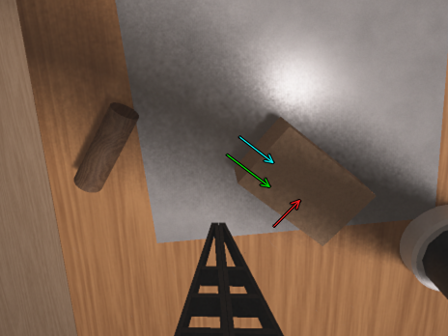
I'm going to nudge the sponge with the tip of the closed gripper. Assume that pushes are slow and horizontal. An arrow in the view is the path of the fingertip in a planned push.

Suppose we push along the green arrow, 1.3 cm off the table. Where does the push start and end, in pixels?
From [227, 154] to [269, 186]

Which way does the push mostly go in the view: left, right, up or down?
right

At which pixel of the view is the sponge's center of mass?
[301, 181]

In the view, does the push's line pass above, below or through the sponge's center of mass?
Below it

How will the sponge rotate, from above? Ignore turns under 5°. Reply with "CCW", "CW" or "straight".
CCW
